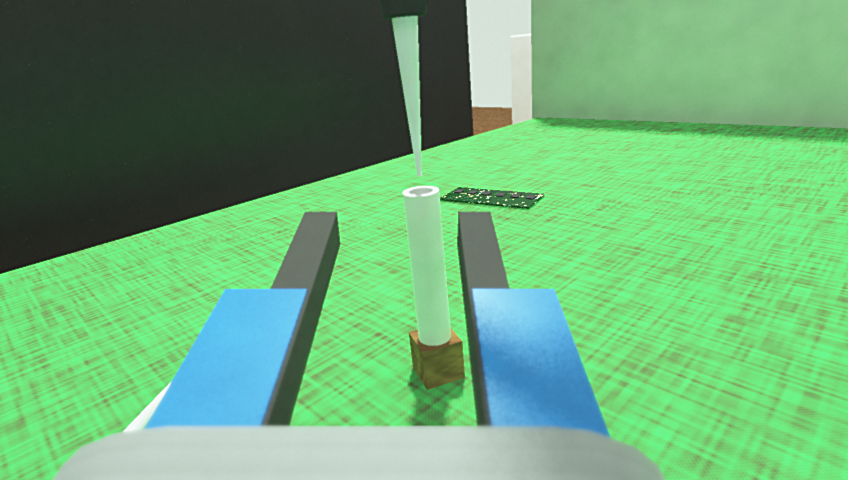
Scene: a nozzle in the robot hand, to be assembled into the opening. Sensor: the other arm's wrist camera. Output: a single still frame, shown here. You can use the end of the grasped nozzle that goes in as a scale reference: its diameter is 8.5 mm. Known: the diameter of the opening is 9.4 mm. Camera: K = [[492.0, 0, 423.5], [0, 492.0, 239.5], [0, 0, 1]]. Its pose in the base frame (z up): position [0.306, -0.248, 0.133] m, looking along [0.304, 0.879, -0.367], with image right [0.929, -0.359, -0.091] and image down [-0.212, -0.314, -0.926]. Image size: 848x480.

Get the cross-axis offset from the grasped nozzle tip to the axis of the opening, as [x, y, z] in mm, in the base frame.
[0.0, 0.3, 0.0]
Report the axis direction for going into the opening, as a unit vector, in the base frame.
[0.00, 0.00, -1.00]
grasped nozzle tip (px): (419, 175)
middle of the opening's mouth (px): (420, 191)
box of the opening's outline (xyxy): [408, 187, 433, 194]
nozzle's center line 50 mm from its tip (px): (405, 29)
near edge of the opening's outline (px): (421, 194)
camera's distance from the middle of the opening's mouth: 18.5 cm
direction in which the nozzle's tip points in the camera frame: [0.09, 0.93, 0.37]
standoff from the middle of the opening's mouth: 6 mm
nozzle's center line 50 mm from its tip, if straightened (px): (405, 29)
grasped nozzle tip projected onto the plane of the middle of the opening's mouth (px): (421, 191)
